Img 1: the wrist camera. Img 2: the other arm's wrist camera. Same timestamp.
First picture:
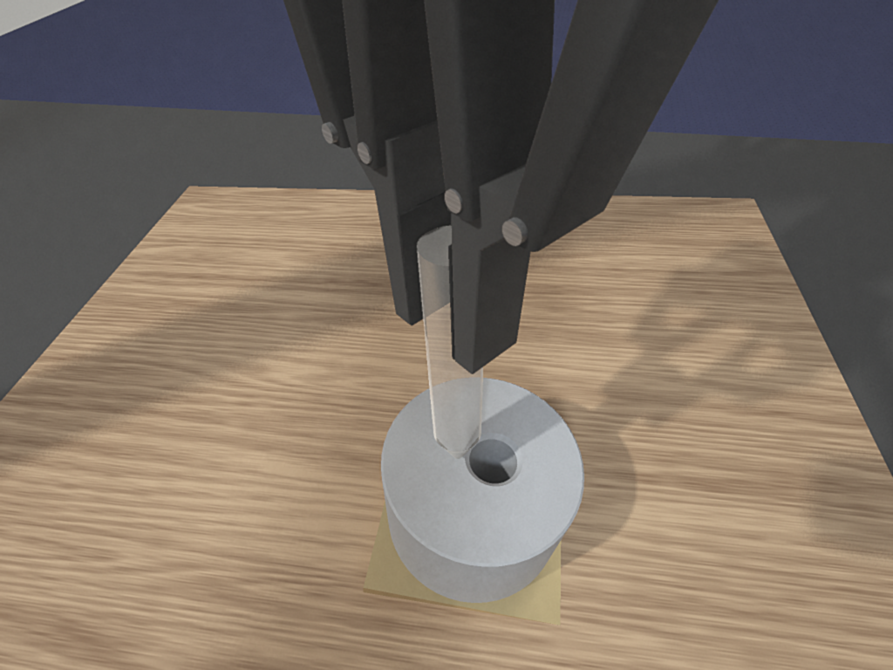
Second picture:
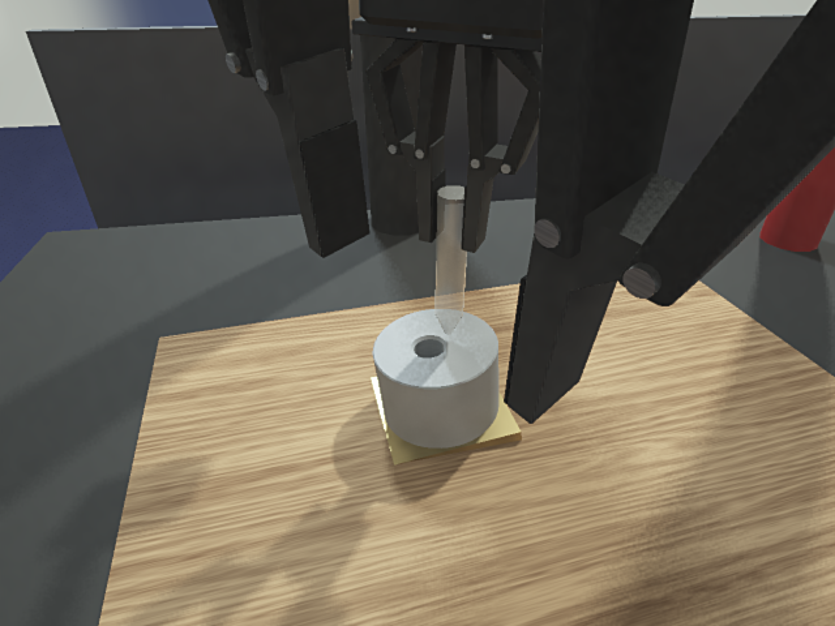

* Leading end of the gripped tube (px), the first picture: (458, 453)
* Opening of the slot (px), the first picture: (493, 458)
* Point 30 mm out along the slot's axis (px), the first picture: (503, 418)
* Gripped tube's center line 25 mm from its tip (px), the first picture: (456, 415)
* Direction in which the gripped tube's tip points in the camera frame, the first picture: [0.03, 0.71, 0.70]
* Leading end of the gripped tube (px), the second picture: (448, 332)
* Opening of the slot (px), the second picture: (428, 346)
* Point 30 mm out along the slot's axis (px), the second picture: (424, 307)
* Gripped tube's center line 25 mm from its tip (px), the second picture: (449, 301)
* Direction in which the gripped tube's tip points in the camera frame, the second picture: [0.00, 0.79, 0.61]
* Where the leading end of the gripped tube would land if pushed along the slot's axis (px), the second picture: (448, 338)
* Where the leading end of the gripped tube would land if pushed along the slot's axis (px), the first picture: (457, 459)
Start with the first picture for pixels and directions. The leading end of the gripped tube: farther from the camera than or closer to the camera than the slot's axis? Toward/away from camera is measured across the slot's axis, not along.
Closer
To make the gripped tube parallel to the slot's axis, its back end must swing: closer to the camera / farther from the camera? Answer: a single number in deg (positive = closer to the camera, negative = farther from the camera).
3
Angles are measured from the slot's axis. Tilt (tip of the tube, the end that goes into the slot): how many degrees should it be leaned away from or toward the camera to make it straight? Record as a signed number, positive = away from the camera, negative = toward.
3°
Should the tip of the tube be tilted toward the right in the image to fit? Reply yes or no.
no
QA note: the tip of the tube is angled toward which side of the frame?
Right
